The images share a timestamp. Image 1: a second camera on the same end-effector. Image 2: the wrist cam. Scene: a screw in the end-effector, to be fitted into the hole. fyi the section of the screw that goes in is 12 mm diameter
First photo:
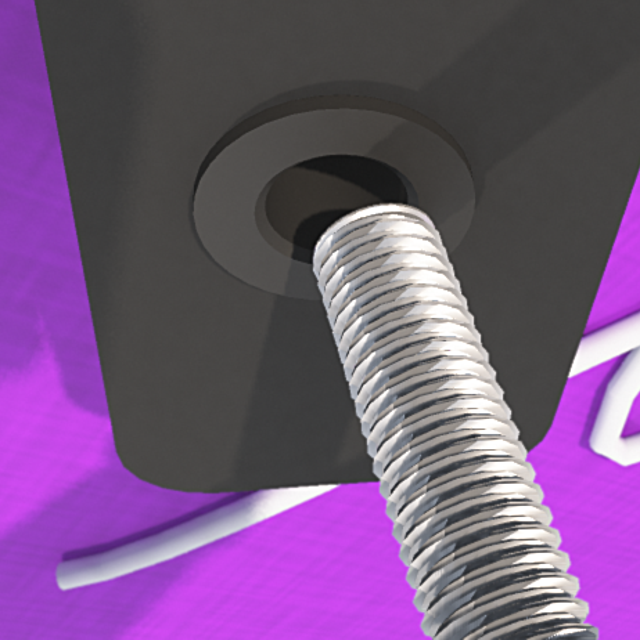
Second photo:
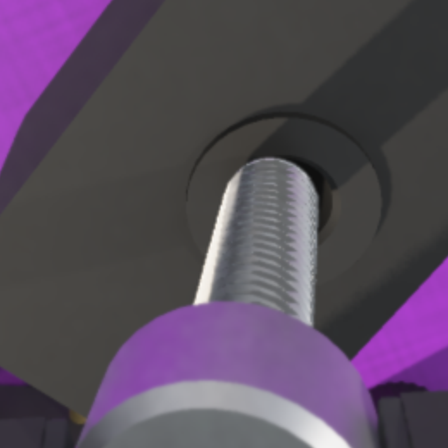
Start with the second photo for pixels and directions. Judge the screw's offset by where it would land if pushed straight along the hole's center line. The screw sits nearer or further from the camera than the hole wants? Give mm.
Nearer, 3.0 mm.
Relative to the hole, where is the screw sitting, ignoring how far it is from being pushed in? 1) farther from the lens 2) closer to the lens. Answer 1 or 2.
2
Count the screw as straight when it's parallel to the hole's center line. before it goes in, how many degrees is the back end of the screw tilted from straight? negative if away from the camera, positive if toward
+7.5°
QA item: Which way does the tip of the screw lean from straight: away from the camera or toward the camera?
The tip leans 7.5° away from the camera.
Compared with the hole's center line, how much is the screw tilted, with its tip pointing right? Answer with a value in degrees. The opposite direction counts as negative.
6.7
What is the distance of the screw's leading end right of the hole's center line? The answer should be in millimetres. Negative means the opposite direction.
-1.4
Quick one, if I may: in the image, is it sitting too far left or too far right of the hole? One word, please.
left
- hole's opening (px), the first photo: [338, 213]
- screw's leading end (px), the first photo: [374, 244]
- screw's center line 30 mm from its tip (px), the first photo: [475, 533]
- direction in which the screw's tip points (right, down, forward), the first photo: [-0.34, -0.73, 0.59]
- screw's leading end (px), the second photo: [271, 199]
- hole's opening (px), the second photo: [283, 207]
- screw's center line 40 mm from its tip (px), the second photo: [242, 386]
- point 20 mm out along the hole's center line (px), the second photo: [298, 300]
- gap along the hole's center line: 3.0 mm
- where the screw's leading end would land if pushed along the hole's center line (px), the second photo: [270, 188]
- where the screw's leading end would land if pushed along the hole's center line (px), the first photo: [371, 221]
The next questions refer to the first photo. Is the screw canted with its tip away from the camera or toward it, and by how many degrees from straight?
Tip toward the camera, 1.7°
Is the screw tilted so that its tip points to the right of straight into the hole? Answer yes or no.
no
